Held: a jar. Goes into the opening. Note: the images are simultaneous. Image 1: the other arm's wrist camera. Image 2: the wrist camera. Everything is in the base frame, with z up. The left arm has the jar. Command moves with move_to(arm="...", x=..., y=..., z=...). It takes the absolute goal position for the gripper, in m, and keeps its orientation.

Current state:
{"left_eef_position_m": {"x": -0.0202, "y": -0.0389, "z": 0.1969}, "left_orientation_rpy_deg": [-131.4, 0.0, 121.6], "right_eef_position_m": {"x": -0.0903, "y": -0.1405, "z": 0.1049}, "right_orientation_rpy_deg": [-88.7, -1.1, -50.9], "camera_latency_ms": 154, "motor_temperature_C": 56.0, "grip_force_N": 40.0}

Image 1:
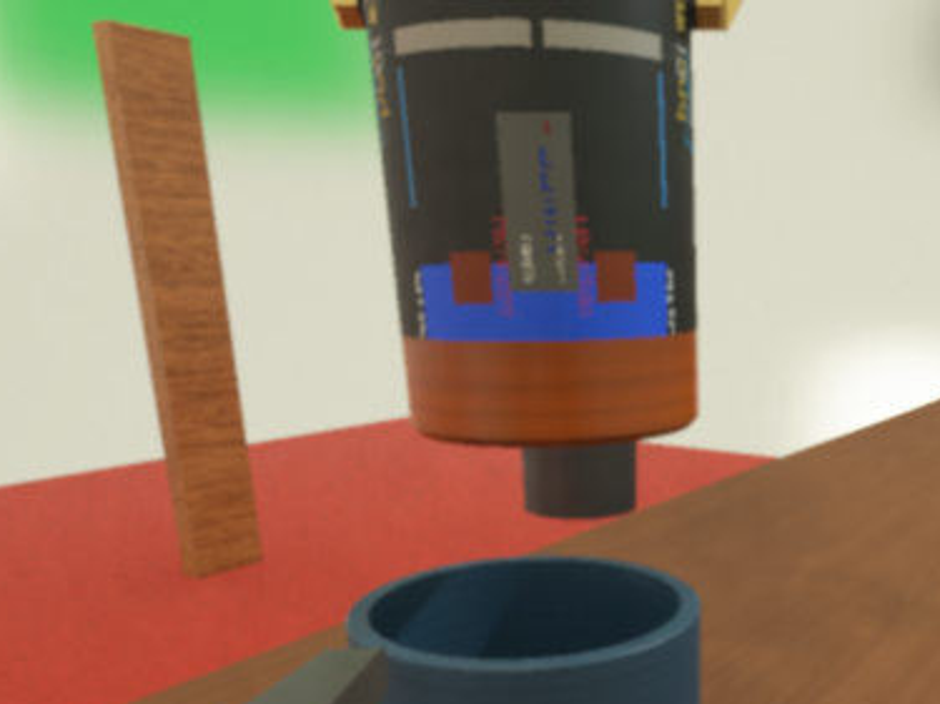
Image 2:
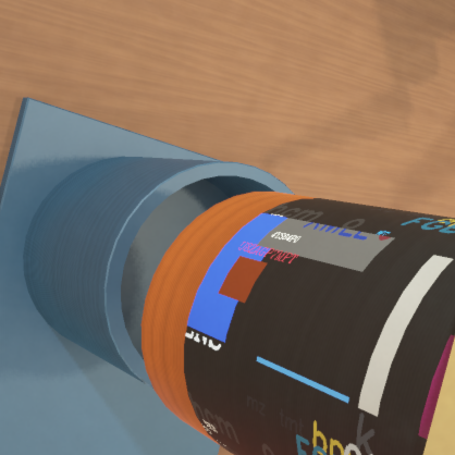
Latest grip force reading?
40.0 N
